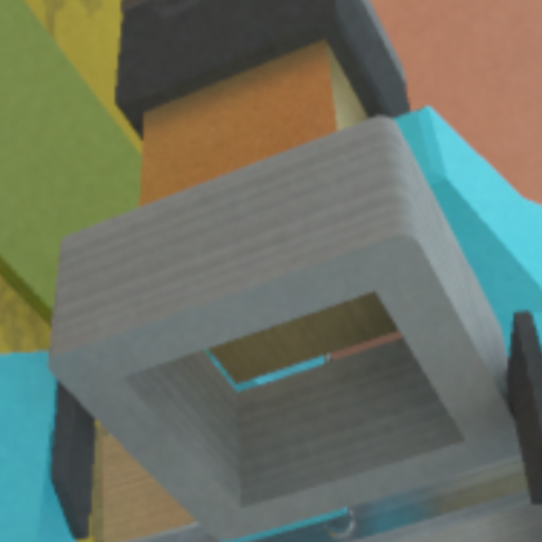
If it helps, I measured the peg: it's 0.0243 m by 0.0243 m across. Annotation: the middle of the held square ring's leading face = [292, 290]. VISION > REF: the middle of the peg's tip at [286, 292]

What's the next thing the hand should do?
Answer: It's lined up and straight, so push it straight on.

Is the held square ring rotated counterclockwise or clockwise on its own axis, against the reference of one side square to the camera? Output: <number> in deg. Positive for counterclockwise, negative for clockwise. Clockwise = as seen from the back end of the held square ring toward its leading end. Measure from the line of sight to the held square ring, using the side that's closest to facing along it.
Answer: +21

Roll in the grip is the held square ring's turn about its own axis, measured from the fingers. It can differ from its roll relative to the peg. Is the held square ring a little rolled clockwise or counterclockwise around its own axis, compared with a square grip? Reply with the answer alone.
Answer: Counterclockwise
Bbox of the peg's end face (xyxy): [136, 182, 425, 384]
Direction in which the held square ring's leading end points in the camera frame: [-0.03, -0.68, 0.73]
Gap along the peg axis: 0.2 mm
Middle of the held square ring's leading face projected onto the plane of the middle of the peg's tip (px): [292, 289]
